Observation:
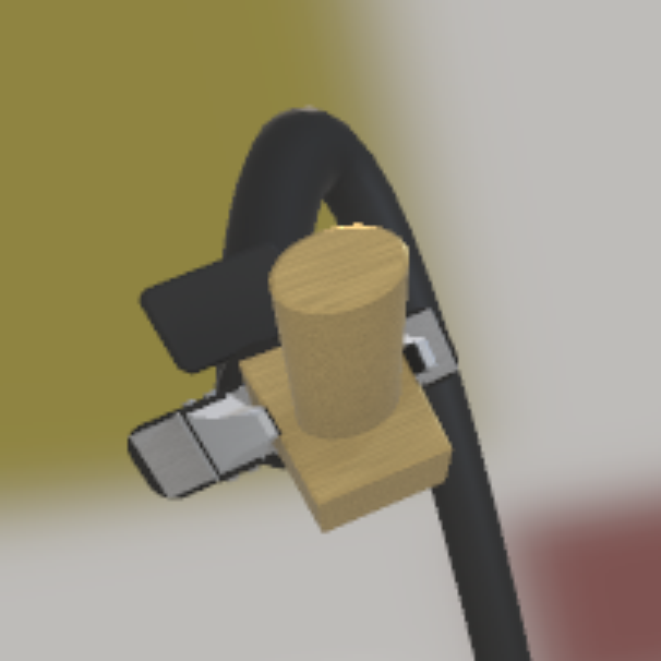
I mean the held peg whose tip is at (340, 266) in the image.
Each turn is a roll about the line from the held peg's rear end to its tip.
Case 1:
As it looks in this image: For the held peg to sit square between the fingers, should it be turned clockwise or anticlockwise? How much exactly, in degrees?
Anticlockwise, 2.0 degrees
